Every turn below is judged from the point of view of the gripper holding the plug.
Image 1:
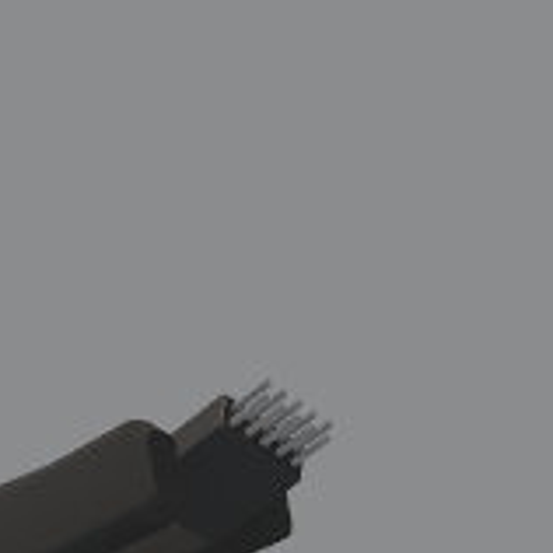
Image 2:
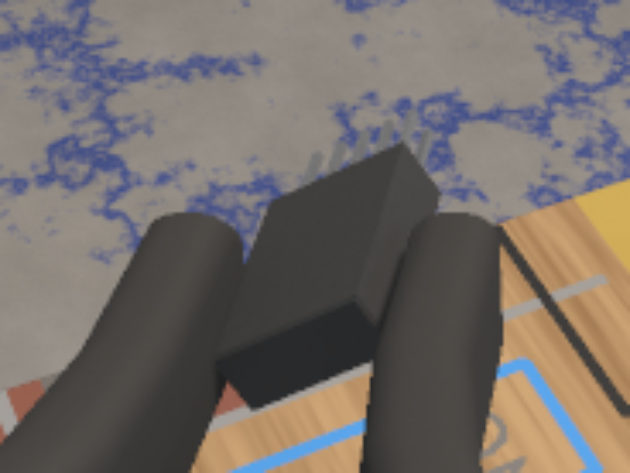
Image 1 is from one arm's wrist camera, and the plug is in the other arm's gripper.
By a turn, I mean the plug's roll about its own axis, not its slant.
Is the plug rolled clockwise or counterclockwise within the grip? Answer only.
Counterclockwise
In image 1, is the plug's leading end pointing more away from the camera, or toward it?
Toward
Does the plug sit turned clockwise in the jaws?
No
